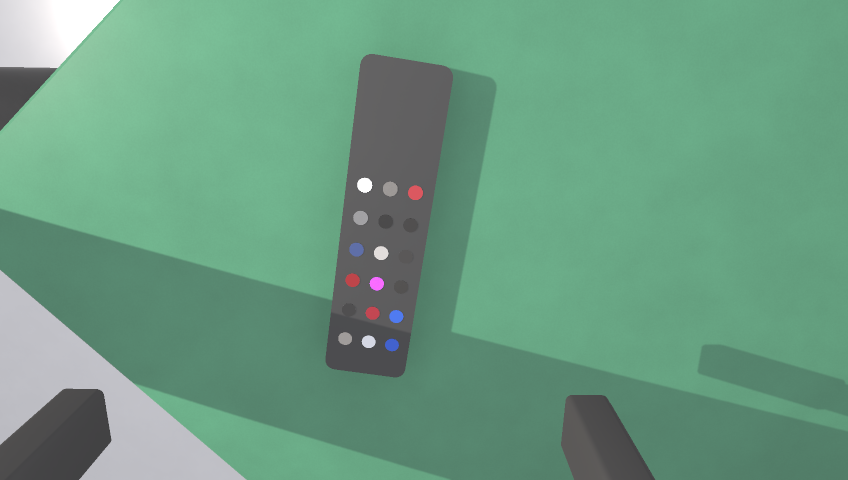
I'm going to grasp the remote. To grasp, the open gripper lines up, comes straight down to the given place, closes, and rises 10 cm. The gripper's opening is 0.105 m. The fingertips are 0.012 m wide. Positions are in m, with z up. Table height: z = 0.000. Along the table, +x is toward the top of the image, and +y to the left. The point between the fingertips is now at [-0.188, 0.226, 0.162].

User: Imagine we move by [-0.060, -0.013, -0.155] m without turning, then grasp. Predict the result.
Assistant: It's held firmly, and lifts cleanly.

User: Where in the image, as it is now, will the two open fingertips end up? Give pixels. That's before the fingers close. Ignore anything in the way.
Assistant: [308, 342] and [506, 344]

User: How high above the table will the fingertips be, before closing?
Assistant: 0.007 m
